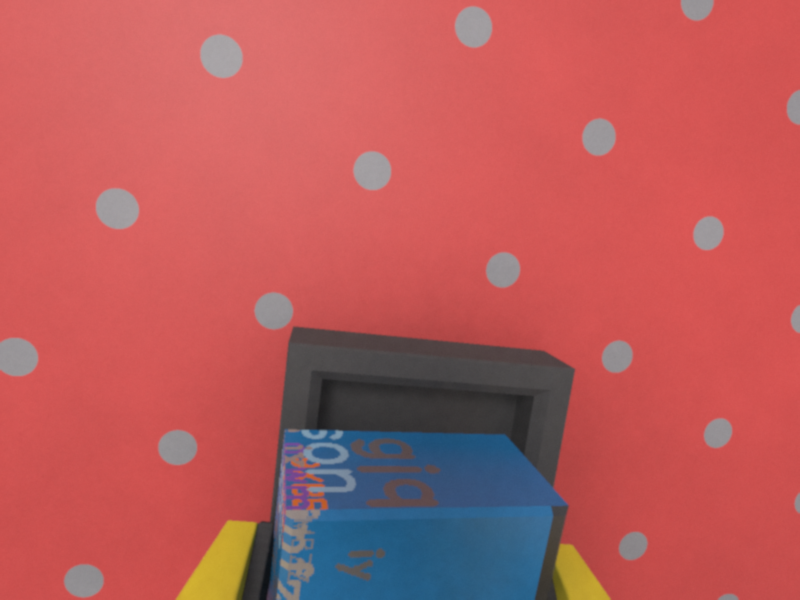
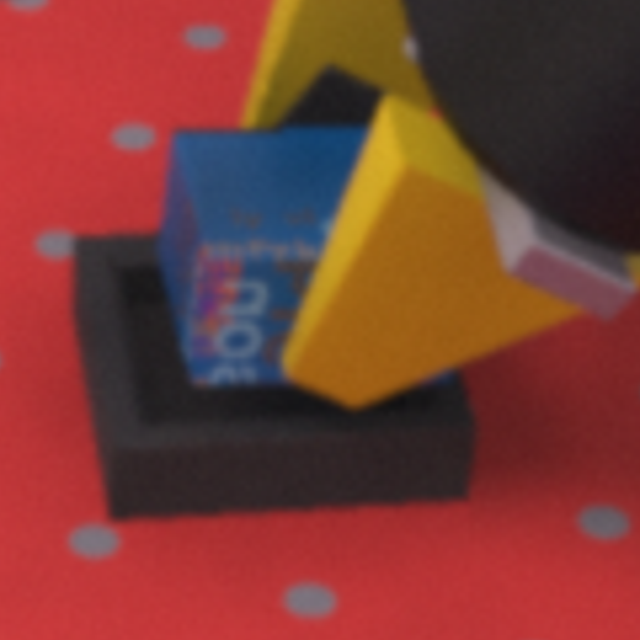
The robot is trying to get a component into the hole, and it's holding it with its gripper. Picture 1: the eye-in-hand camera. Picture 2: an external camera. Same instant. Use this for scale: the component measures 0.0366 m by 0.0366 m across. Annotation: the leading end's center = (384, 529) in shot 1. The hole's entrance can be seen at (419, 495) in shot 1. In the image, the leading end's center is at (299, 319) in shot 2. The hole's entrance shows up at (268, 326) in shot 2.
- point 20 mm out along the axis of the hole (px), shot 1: (445, 569)
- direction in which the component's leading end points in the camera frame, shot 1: [-0.23, -0.22, 0.95]
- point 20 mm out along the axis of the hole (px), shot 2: (278, 213)
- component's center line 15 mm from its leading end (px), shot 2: (312, 227)
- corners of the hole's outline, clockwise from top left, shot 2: (119, 255), (379, 240), (426, 400), (151, 417)
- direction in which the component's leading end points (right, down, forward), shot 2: [-0.01, 0.76, 0.66]
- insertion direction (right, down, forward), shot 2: [0.05, 0.69, 0.72]
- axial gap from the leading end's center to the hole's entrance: 6.0 mm
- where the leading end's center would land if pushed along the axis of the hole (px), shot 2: (296, 352)
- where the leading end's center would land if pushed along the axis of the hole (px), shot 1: (380, 509)

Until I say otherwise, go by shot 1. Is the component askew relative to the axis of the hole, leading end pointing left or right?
left

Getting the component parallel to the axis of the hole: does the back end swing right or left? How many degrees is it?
4° left

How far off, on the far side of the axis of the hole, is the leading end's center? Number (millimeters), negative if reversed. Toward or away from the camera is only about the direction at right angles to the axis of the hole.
0.4

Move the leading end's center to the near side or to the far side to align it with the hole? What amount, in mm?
0.4 mm to the near side

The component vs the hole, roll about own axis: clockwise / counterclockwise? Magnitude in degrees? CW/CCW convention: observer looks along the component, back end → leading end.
0°

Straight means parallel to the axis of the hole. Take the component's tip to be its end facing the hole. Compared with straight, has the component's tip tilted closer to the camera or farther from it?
Closer to the camera.

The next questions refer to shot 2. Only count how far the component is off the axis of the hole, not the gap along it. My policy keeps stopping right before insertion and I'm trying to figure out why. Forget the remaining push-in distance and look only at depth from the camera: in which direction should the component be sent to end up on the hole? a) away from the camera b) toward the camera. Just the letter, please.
a

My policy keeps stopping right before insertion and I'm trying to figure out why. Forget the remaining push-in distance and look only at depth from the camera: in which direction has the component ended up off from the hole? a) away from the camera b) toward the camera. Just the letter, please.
b
